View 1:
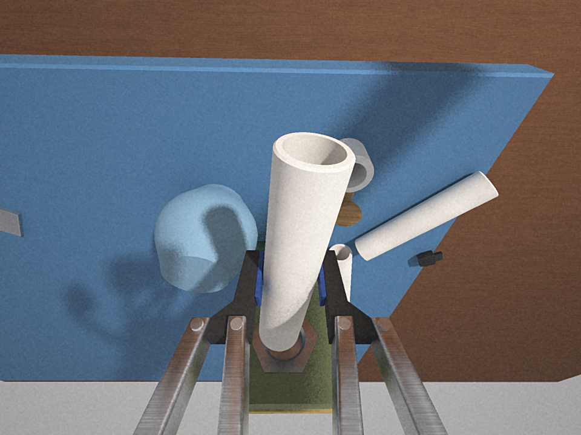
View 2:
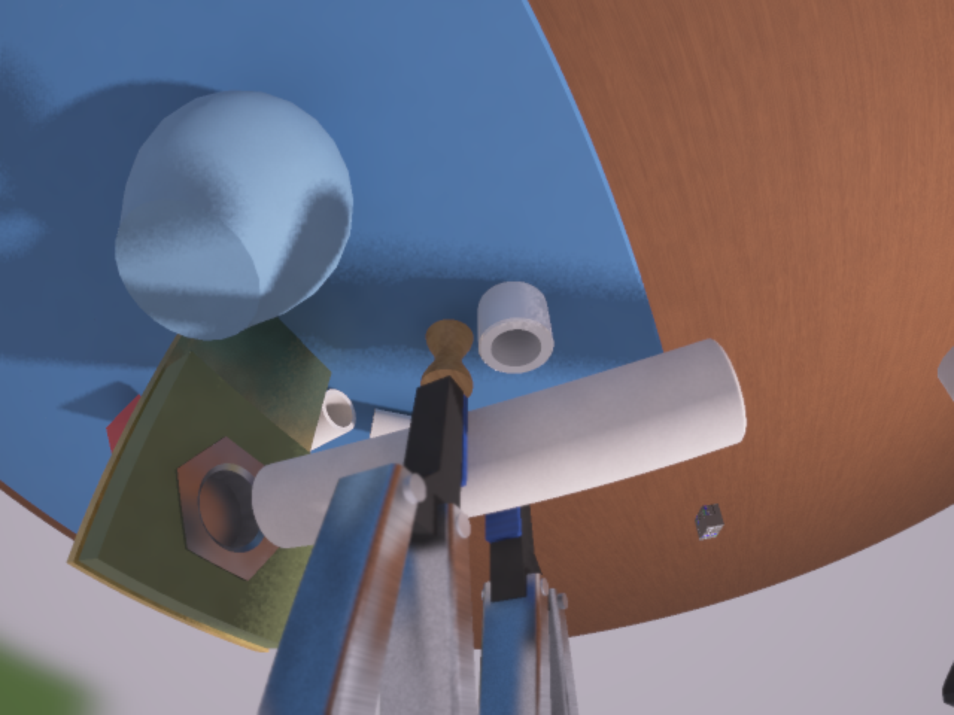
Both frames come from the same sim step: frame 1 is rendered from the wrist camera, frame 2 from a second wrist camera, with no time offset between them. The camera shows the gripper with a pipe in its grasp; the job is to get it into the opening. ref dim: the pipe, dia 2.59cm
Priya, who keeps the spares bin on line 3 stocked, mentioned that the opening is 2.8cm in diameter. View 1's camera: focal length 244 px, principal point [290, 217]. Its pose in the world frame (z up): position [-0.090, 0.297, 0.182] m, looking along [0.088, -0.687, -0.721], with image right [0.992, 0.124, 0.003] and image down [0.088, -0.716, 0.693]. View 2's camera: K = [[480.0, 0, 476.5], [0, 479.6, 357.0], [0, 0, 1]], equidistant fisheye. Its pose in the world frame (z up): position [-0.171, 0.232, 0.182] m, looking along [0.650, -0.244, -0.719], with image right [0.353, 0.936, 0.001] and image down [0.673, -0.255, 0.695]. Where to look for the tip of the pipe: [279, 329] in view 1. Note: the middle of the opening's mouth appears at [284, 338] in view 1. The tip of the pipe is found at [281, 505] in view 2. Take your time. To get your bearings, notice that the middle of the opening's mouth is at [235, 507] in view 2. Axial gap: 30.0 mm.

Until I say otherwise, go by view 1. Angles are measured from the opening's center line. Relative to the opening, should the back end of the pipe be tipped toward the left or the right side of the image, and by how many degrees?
Toward the left side, 7.0 degrees
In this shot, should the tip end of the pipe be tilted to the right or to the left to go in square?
It should be tilted to the right.
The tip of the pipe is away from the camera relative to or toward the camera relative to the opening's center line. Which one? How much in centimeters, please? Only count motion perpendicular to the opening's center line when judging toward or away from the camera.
Toward, 0.55 cm
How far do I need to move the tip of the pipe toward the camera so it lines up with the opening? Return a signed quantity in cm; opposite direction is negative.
-0.55
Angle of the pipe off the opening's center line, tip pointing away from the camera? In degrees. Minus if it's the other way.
-2.0
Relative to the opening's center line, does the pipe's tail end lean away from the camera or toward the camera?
Away
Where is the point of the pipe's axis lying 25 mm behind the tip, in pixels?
[282, 310]
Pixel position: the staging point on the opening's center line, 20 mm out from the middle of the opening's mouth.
[283, 327]
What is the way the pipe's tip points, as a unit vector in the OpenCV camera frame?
[-0.12, 0.75, 0.65]
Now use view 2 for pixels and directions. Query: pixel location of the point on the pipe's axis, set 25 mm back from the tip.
[348, 492]
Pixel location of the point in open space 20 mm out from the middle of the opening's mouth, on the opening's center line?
[270, 498]
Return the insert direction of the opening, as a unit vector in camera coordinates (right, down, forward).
[-0.88, 0.34, 0.32]
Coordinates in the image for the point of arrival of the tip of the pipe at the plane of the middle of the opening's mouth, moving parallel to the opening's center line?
[225, 518]
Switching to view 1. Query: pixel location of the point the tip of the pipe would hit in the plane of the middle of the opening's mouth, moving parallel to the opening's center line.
[280, 346]
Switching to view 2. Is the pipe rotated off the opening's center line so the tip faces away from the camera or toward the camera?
Toward
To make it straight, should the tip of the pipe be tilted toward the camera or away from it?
The tip should be tilted 6.9° away from the camera.
